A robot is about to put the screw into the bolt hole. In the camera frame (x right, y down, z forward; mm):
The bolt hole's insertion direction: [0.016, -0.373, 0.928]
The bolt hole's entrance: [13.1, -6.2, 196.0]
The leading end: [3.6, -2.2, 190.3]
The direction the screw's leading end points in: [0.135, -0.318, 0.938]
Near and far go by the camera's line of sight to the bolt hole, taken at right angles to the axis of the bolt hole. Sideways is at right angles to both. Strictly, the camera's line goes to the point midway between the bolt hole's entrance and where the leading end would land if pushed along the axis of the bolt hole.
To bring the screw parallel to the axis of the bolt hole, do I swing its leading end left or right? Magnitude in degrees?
left, 7 deg
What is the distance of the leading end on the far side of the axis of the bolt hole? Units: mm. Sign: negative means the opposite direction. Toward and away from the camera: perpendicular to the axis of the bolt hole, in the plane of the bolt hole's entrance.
0.9
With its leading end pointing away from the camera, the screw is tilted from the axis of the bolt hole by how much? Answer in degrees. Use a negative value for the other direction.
4
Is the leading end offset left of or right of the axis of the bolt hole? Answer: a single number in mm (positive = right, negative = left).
-9.5
